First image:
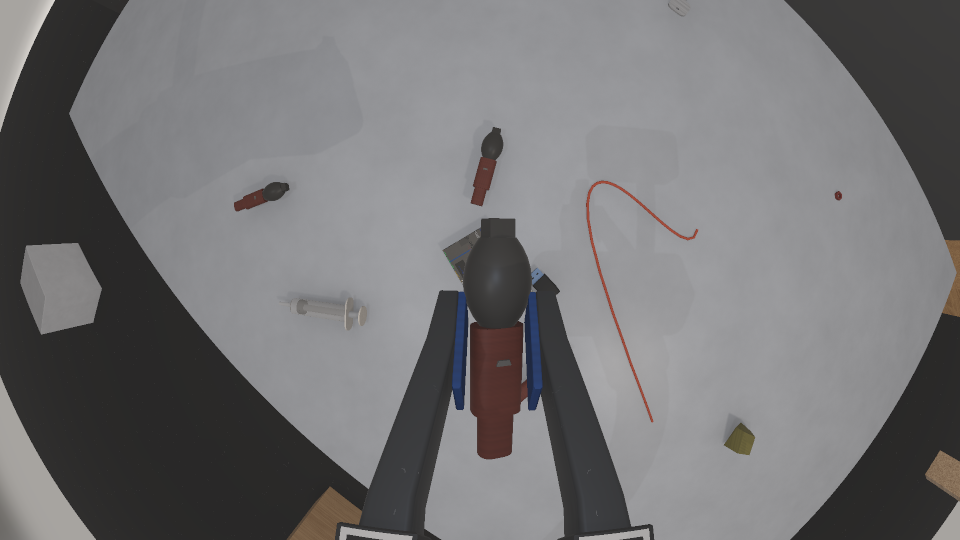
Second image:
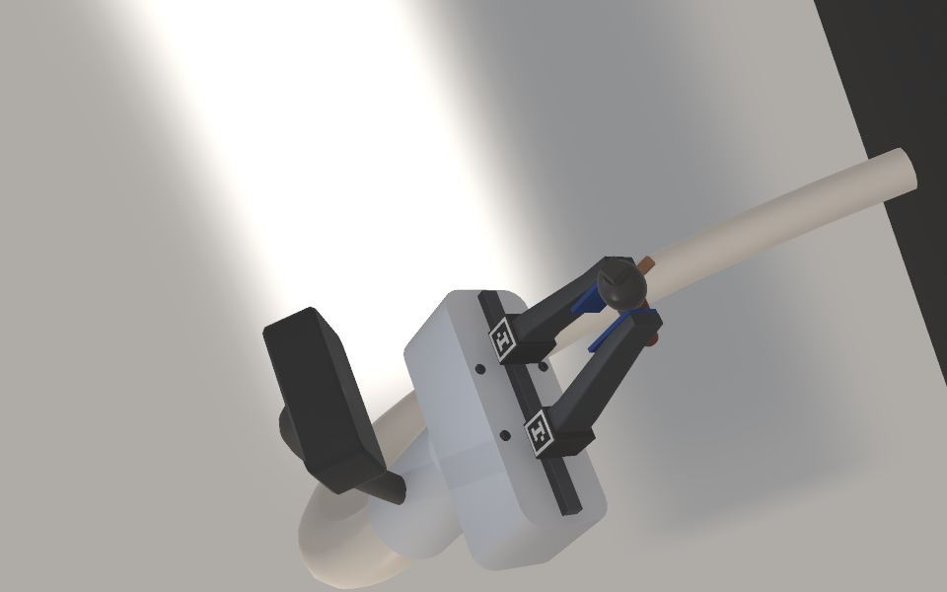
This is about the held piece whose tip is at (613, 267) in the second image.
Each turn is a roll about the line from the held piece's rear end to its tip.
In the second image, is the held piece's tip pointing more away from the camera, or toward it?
toward
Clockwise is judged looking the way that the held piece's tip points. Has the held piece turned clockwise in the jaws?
yes
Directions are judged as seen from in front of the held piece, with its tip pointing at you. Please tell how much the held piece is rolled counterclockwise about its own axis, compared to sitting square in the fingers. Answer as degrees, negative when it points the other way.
+21.5
